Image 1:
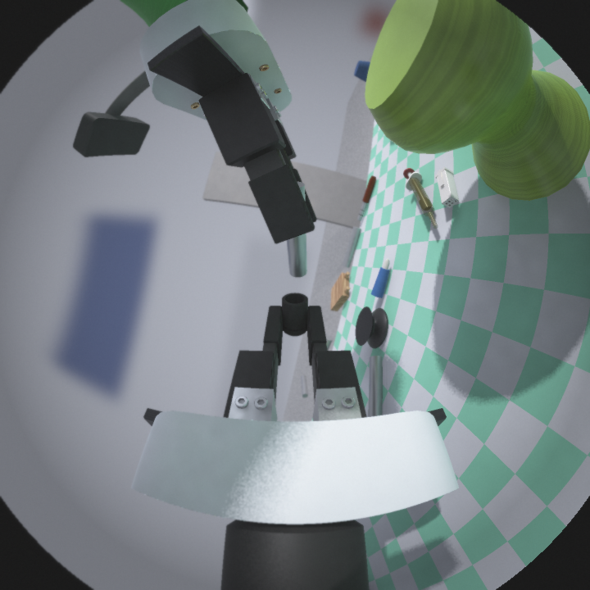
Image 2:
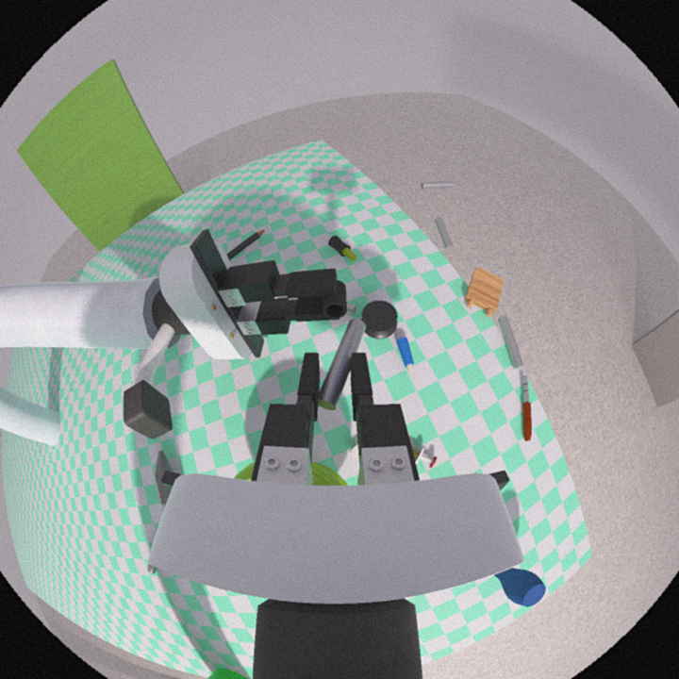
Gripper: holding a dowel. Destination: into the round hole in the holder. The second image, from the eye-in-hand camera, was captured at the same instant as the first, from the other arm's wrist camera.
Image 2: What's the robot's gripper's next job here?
Swing the dowel's rear end 19° right, pivoting on its tip. Shift the dowel 15 mm left and 1 mm to the near side. Then guide it straight in.
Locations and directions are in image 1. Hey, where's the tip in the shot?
(298, 271)
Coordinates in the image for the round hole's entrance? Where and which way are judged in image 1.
(295, 298)
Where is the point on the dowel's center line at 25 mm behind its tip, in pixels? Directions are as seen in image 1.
(296, 241)
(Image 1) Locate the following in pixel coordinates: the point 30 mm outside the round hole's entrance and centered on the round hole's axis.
(295, 254)
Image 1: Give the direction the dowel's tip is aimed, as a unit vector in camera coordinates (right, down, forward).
[0.05, 0.68, 0.73]
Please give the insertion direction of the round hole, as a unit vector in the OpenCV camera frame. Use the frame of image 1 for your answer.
[0.00, 0.88, 0.47]
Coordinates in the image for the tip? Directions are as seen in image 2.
(357, 325)
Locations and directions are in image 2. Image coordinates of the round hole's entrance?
(334, 310)
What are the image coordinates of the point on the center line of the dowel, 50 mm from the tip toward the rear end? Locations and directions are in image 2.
(332, 387)
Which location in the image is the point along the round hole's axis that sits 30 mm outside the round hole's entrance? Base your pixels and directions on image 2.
(334, 345)
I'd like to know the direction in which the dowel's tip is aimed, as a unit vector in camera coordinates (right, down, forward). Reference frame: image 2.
[0.32, -0.74, 0.59]
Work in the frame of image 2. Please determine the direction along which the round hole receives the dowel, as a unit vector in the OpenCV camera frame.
[-0.01, -0.80, 0.61]
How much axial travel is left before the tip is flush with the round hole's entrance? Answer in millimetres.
13 mm
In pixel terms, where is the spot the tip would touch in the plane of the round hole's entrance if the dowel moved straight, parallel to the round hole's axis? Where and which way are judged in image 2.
(356, 311)
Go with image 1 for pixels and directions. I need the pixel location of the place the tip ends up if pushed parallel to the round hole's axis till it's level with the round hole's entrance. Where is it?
(298, 288)
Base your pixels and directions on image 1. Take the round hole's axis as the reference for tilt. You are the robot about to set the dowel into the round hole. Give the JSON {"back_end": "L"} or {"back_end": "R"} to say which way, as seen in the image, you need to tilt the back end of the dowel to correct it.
{"back_end": "R"}
